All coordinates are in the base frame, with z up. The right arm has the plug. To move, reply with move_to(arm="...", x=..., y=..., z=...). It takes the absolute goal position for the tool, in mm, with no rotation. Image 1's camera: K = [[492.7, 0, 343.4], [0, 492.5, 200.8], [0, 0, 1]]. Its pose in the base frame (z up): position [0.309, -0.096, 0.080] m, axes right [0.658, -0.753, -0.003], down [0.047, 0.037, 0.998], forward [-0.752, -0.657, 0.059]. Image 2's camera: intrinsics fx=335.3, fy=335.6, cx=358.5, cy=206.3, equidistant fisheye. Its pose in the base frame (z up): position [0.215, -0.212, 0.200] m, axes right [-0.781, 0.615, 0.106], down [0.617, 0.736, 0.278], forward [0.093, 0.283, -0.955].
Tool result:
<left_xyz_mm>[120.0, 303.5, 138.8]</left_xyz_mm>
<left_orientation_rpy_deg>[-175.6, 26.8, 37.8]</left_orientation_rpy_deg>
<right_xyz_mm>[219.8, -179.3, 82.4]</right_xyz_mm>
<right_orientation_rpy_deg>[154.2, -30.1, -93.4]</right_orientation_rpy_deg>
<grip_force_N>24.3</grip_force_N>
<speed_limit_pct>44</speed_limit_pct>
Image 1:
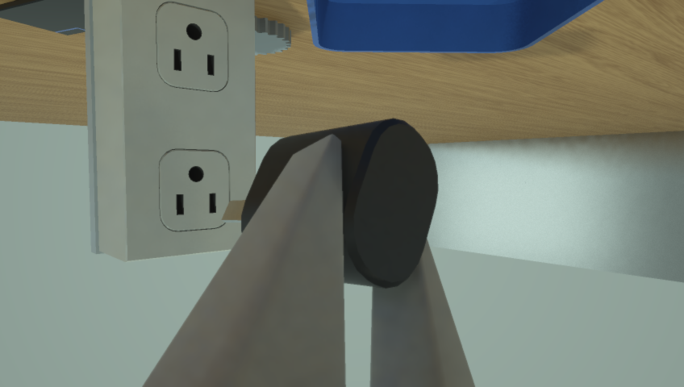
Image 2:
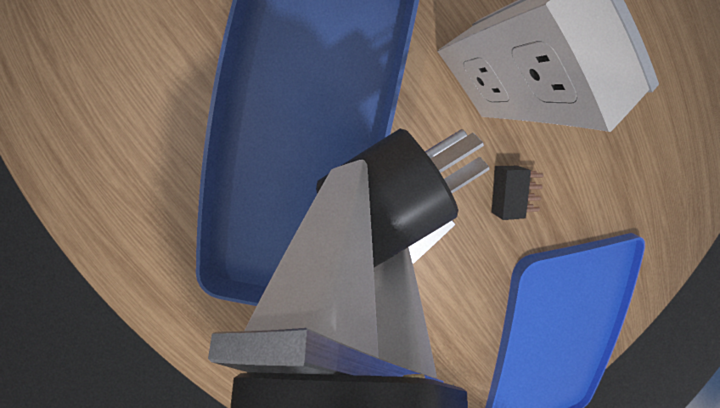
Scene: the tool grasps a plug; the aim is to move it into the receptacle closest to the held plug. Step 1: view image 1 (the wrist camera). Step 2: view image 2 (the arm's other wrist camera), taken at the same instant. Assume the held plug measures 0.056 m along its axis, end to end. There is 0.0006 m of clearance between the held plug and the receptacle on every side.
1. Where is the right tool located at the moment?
[219.8, -179.3, 82.4]
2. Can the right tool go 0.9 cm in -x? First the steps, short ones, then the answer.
Now at [219.8, -179.3, 82.4]
Move by [-9.0, 0.0, 0.0]
x: 219.8 - 9.0 = 210.8
y: -179.3 + 0.0 = -179.3
z: 82.4 + 0.0 = 82.4
Answer: move_to(arm="right", x=210.8, y=-179.3, z=82.4)
